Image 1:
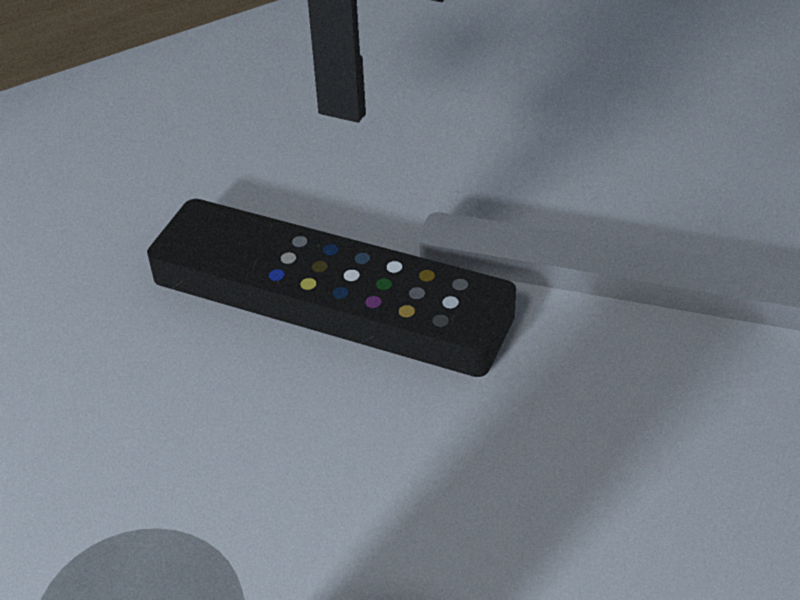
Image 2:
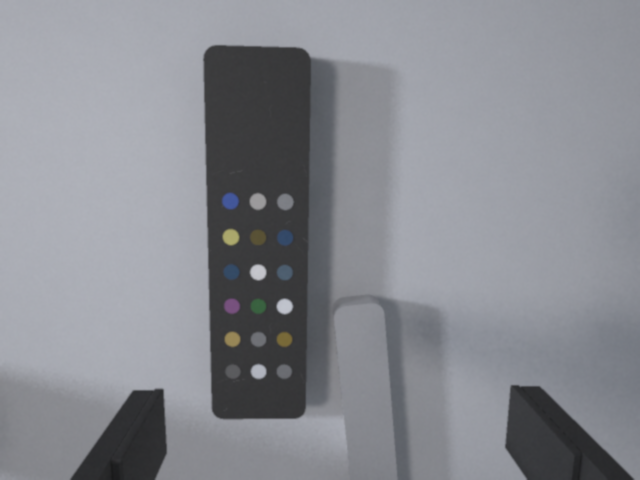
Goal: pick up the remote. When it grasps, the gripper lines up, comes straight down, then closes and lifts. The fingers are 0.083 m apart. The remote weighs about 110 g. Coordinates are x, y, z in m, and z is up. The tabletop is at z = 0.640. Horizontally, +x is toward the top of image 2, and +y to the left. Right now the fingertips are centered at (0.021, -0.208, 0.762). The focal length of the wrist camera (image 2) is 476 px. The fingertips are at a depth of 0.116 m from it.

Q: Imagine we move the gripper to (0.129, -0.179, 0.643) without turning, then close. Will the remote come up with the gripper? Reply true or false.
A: true

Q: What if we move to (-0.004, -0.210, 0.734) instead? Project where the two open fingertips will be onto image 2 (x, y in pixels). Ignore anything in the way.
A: (201, 443) and (468, 439)
